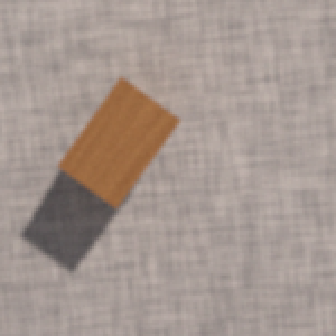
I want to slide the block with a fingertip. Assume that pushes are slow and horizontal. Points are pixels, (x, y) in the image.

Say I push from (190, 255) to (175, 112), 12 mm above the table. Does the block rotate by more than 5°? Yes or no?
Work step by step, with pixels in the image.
In the image, it goes mostly up.
The center of mass is at (119, 141).
The push's line passes right of the center of mass.
Pushing up, right of the center of mass, turns it counterclockwise.
Answer: Yes
